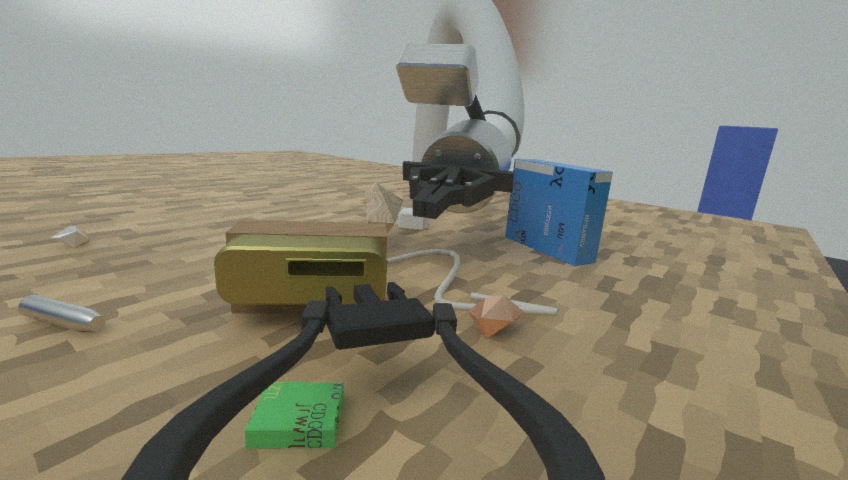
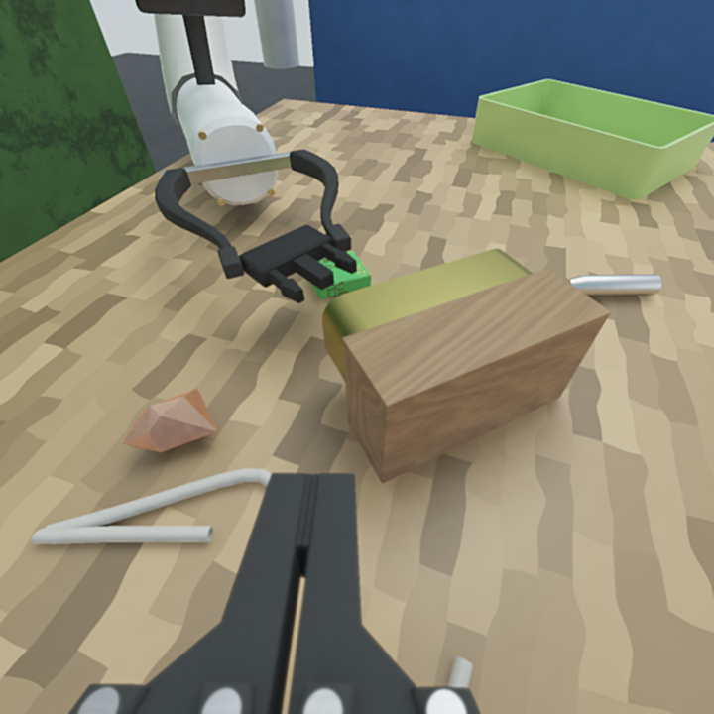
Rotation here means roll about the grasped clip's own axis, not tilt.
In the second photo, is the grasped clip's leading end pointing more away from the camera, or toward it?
toward

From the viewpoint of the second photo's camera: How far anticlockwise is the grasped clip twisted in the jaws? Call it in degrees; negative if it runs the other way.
2

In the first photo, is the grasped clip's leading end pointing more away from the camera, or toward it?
away
